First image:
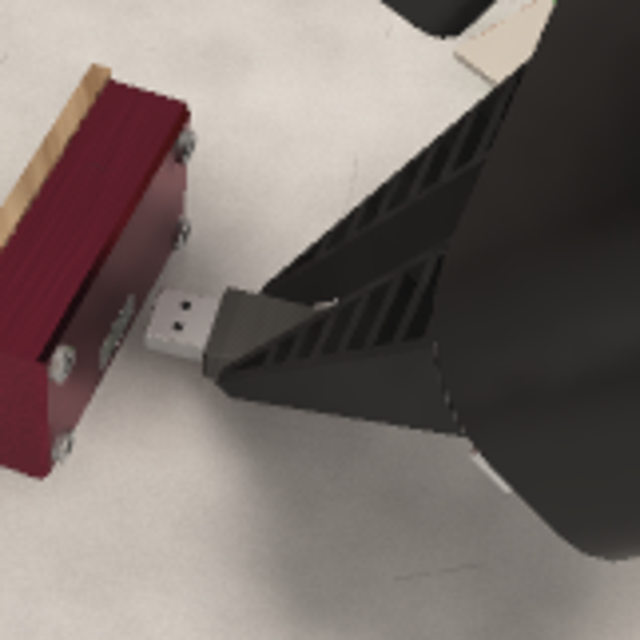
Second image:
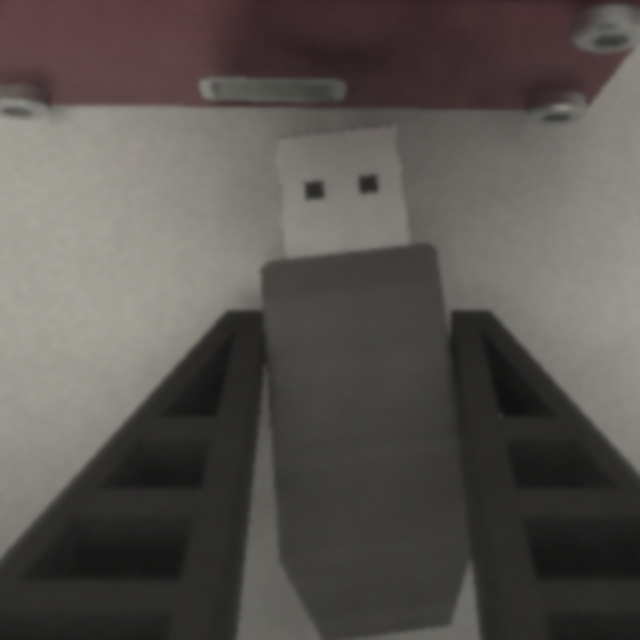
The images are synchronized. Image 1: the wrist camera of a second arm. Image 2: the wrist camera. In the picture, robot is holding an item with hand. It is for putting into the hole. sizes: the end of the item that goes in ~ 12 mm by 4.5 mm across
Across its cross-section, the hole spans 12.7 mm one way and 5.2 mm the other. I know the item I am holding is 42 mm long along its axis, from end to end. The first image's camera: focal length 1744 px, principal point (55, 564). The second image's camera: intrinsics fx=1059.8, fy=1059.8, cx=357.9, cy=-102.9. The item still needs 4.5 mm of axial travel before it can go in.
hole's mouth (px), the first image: (116, 331)
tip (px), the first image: (152, 316)
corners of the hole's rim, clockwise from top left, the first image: (130, 298), (130, 316), (103, 364), (103, 347)
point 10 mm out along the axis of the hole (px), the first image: (166, 348)
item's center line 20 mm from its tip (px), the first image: (254, 341)
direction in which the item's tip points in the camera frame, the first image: [-0.95, -0.26, 0.17]
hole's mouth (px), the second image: (273, 89)
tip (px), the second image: (336, 135)
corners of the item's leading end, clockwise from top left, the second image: (275, 136), (395, 123), (393, 134), (278, 147)
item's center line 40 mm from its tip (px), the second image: (383, 601)
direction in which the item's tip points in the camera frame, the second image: [-0.11, -0.88, 0.45]
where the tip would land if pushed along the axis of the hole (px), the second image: (336, 92)
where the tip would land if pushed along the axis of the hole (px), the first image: (130, 309)

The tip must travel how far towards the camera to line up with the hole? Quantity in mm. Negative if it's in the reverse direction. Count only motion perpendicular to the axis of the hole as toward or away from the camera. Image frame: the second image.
0.5

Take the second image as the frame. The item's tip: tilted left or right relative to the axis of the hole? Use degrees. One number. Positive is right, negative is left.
-6

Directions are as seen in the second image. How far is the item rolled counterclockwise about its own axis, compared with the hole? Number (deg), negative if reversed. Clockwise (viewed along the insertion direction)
2

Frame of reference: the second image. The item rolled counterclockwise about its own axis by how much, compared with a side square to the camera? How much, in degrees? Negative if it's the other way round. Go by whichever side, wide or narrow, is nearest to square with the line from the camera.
0

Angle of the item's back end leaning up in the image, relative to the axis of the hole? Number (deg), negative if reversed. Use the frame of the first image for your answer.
5
